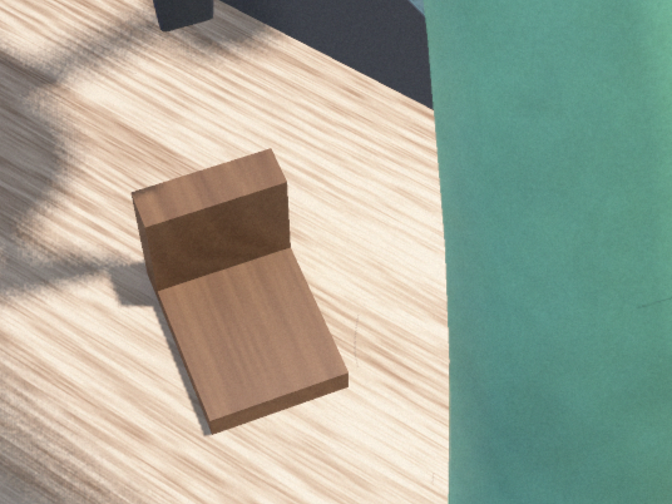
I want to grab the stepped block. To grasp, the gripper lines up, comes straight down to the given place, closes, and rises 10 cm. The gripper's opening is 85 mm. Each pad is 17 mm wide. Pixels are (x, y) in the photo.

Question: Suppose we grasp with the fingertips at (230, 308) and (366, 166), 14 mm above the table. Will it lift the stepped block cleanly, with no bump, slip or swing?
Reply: No.
